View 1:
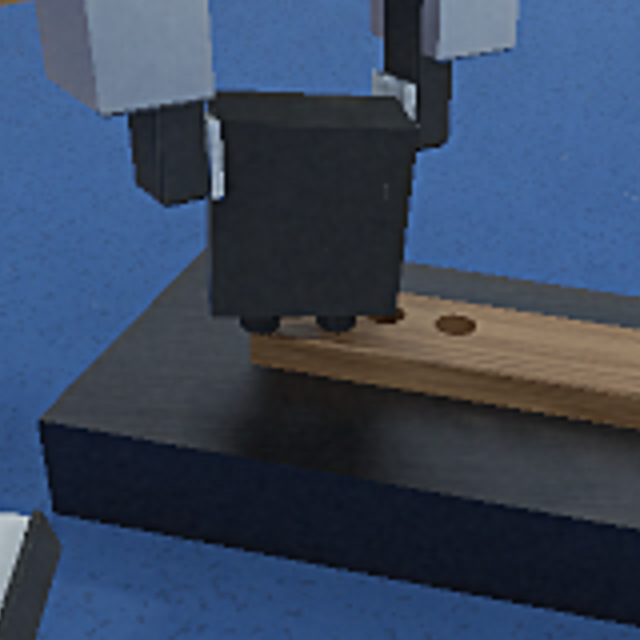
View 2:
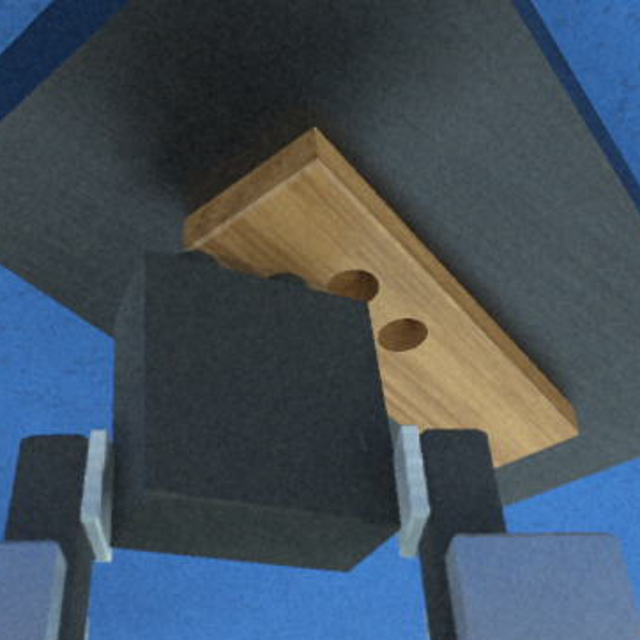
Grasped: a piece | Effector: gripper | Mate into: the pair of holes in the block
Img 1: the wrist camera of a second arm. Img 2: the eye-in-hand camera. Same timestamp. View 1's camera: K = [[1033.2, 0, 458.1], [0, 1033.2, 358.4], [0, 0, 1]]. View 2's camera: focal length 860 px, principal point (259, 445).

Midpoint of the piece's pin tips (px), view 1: (298, 324)
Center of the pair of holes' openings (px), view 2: (378, 313)
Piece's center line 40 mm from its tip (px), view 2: (254, 484)
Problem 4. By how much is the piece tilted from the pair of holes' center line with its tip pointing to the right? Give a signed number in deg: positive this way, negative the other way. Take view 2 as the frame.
-2
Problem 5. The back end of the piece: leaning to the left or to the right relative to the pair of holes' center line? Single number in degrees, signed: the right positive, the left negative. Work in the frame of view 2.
2
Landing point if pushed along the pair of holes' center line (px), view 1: (298, 328)
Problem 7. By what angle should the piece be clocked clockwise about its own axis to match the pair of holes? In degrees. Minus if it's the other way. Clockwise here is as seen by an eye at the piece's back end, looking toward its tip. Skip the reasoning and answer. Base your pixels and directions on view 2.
27
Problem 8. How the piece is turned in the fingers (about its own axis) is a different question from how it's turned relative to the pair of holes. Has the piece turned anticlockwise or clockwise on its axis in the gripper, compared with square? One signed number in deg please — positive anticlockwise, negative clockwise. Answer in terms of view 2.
-23
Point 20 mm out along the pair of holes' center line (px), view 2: (390, 401)
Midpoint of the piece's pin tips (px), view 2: (238, 277)
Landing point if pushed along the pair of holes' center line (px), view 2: (238, 273)
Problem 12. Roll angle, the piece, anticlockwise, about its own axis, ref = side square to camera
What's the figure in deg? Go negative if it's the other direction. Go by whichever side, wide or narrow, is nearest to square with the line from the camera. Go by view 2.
-25
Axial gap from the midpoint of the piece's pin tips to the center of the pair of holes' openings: 1.0 mm
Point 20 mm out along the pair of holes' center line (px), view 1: (424, 238)
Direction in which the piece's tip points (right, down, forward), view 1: [-0.14, 0.84, 0.53]
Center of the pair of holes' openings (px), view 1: (419, 319)
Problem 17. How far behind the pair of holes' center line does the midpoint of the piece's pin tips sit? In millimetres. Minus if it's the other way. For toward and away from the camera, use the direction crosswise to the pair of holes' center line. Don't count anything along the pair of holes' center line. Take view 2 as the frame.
-13.1
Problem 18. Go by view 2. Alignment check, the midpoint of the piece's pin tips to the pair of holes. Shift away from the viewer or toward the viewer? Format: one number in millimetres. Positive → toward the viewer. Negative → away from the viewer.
-13.1
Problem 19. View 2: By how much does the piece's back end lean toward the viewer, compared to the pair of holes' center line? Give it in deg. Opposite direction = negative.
-3
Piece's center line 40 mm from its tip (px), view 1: (309, 150)
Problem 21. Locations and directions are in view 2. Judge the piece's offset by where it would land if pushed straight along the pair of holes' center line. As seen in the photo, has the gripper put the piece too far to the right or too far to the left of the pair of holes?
It has put it too far to the left.
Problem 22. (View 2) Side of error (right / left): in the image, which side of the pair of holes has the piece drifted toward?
Left
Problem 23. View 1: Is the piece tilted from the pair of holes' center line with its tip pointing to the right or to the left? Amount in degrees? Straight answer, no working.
Left, 4°
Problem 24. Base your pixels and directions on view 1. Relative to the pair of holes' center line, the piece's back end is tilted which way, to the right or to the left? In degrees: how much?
Right, 4°
